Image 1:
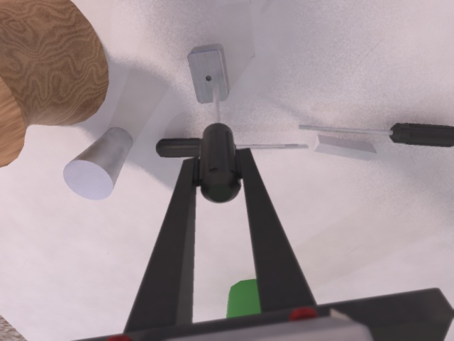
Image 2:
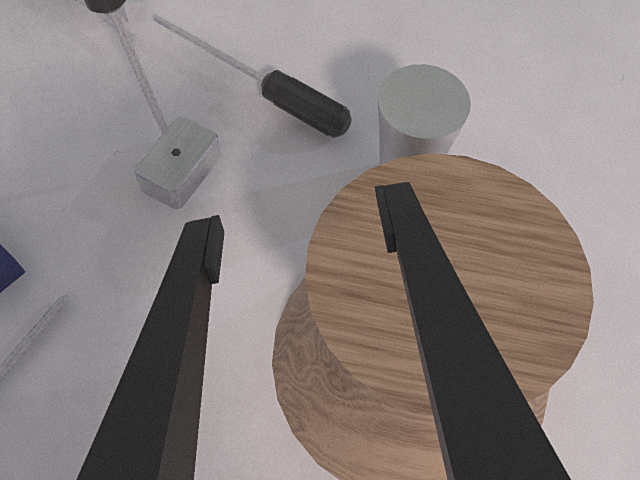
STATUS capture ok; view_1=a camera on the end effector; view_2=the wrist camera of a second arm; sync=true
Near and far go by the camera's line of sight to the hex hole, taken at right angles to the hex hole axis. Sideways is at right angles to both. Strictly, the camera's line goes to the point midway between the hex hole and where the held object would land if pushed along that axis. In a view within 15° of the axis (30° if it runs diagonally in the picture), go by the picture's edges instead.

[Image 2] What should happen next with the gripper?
Tilt the grasped driver's tail end 5° to the right and 6° nearer to the camera, pivoting on its tip. Move the grasped driver 2 mm to the right and 6 mm nearer to the camera. Then slide it straight in.
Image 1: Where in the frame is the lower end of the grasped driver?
(215, 85)
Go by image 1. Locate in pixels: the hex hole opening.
(208, 78)
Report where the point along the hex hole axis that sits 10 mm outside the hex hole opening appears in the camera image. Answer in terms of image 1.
(206, 83)
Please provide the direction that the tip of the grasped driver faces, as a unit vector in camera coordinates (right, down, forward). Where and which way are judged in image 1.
[-0.04, -0.57, 0.82]
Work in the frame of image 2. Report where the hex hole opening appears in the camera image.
(176, 152)
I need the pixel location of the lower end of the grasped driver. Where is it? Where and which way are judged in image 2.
(165, 132)
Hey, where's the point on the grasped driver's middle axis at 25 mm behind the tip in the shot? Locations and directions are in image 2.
(147, 92)
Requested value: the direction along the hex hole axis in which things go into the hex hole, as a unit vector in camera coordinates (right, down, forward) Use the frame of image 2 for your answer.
[-0.02, 0.45, 0.89]
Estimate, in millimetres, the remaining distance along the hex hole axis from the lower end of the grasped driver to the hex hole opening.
8 mm
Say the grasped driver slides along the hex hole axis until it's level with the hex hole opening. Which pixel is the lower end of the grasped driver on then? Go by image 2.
(168, 143)
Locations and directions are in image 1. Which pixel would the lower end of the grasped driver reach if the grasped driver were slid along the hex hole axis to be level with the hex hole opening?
(217, 80)
